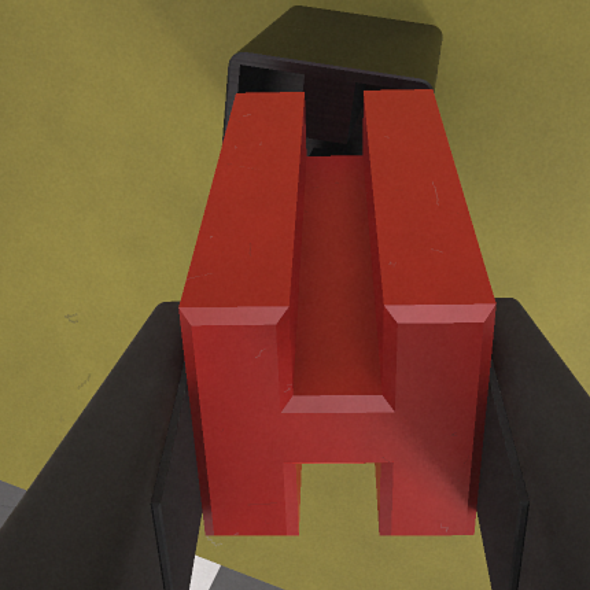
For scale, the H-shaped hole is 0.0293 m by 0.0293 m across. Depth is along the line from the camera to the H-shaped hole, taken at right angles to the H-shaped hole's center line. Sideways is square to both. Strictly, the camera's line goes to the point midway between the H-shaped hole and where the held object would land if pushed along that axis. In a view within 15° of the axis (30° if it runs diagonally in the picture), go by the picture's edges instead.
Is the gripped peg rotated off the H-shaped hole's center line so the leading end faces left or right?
left
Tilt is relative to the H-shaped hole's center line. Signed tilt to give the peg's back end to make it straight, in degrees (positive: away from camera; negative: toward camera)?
-2°
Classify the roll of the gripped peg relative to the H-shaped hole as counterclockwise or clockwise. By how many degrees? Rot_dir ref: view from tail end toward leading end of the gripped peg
8° counterclockwise
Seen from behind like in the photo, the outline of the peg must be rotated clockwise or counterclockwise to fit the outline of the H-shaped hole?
clockwise
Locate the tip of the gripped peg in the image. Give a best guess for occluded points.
(335, 179)
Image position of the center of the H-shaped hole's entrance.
(318, 166)
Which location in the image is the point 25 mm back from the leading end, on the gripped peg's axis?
(335, 254)
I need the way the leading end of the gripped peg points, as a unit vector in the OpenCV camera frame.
[0.03, -0.53, 0.85]
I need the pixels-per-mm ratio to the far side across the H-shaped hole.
5.8
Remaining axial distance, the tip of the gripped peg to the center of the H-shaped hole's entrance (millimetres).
8.8 mm
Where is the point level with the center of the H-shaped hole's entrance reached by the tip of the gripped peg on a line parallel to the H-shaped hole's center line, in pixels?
(341, 162)
